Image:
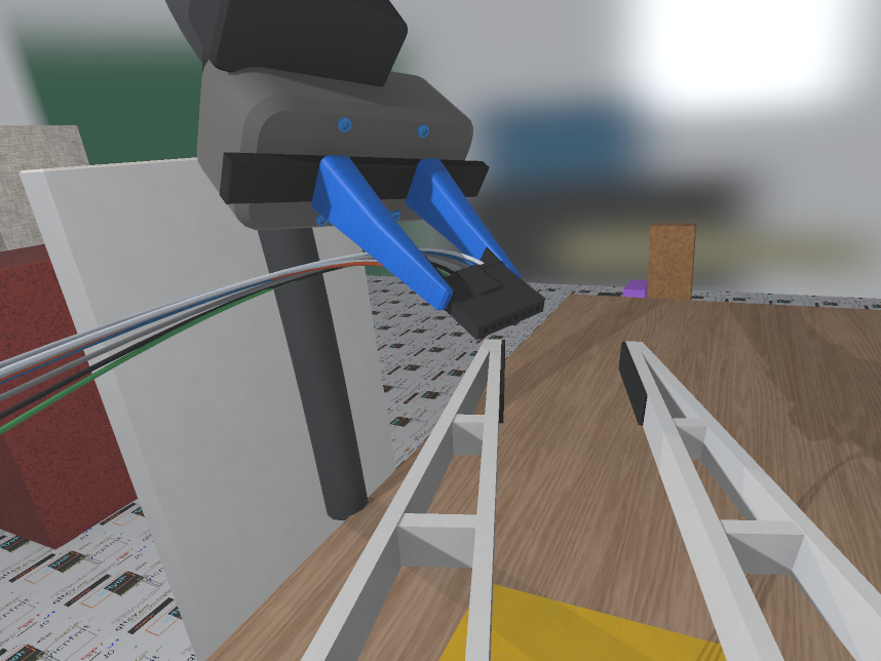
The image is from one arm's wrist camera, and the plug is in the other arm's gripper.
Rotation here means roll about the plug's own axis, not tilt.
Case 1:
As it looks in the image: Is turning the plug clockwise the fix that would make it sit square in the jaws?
yes
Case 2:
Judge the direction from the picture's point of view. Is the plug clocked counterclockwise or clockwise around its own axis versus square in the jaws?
counterclockwise
